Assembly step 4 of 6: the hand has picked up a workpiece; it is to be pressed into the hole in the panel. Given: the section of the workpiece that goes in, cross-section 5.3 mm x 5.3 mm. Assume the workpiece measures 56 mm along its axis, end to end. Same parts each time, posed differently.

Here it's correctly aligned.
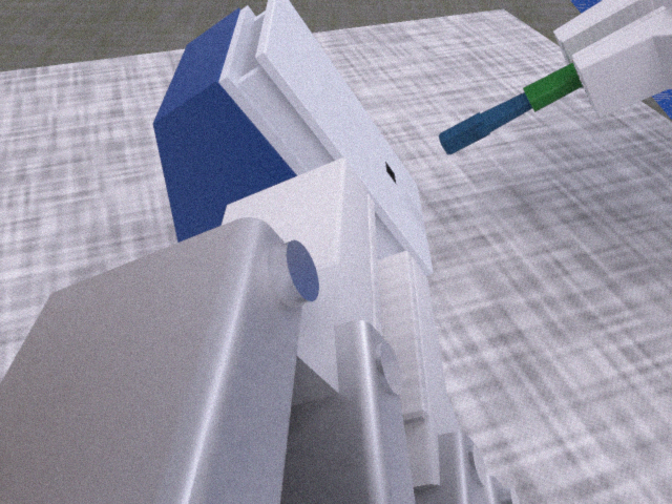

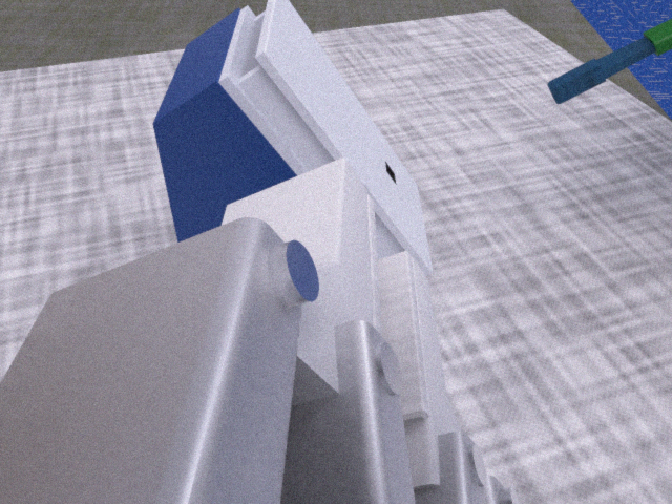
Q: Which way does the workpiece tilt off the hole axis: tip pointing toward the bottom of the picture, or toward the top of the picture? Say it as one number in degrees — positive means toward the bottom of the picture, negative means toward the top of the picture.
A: -0.8
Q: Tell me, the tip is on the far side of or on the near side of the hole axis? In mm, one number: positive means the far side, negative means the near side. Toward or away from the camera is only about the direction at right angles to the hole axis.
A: 1.3
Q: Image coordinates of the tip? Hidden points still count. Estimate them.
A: [551, 94]
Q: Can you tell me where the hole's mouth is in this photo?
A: [390, 172]
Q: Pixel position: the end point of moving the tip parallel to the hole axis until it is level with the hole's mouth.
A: [393, 176]
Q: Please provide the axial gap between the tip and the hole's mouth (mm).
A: 52.0 mm

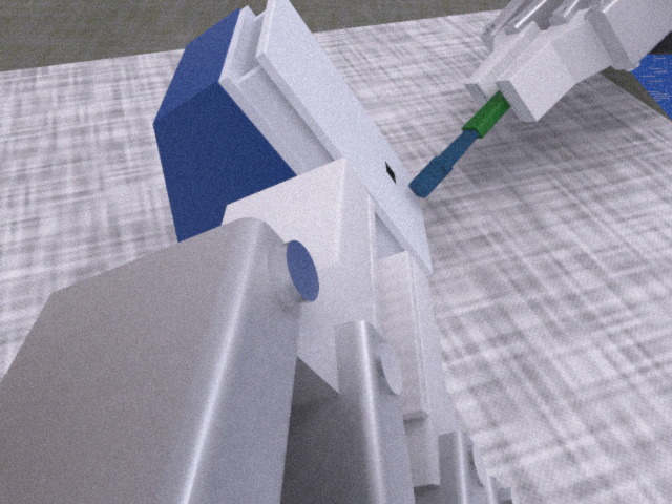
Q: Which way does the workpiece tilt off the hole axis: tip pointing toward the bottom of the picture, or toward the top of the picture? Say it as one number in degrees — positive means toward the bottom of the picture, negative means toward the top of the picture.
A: 18.7
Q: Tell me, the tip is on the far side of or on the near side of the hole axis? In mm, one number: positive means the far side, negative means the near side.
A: 5.6
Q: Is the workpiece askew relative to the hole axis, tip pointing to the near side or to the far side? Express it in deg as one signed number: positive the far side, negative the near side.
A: -29.3
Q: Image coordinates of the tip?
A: [416, 192]
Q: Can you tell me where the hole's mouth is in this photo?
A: [390, 172]
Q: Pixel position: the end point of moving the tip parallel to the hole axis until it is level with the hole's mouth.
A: [407, 196]
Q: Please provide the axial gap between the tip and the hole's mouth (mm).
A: 3.2 mm
